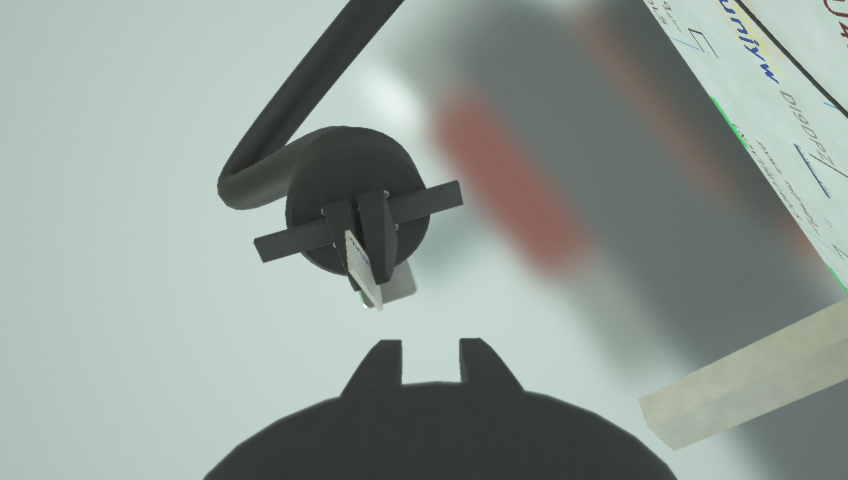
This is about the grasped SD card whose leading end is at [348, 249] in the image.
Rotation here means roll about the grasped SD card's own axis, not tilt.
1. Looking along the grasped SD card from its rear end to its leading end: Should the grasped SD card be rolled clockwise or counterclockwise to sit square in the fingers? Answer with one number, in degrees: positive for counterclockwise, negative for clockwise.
-4
